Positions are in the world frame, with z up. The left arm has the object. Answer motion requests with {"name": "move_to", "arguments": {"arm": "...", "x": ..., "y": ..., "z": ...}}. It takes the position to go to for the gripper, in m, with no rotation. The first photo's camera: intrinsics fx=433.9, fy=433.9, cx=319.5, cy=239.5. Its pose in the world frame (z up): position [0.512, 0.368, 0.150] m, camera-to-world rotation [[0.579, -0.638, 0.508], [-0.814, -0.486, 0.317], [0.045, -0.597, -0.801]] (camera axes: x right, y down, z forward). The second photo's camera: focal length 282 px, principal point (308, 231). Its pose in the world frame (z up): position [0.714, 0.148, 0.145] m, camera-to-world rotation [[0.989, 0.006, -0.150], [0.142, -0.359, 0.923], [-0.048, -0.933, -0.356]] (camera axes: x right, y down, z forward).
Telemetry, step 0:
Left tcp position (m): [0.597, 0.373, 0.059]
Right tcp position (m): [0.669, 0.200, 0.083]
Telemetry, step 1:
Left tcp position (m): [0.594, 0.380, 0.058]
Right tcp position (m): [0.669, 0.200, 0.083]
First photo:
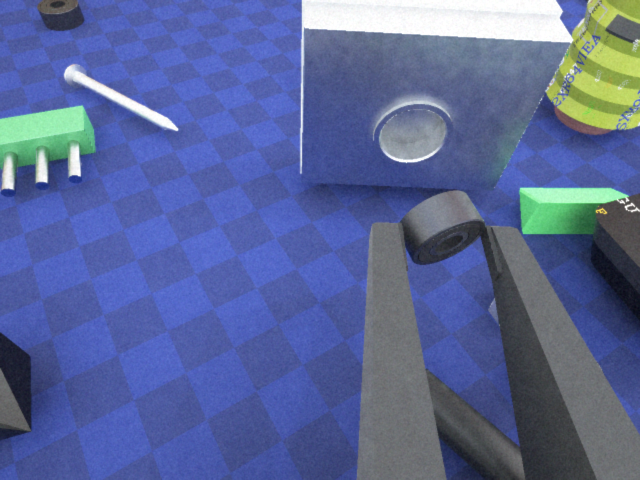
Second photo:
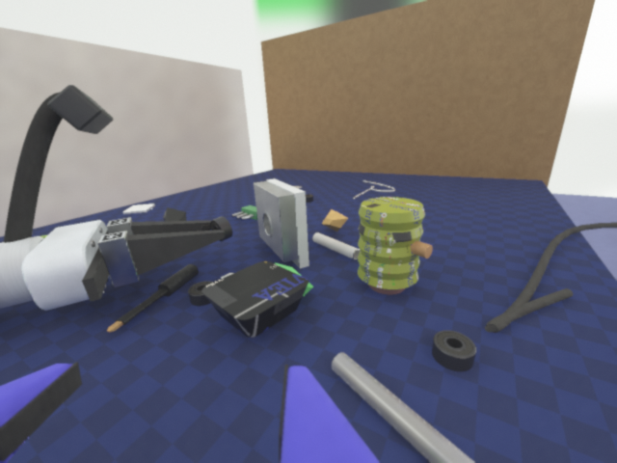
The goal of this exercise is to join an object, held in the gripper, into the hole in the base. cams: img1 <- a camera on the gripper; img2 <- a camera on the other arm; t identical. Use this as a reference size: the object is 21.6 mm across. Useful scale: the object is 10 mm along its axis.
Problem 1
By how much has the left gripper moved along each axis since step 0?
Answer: [-0.003, 0.007, -0.001]
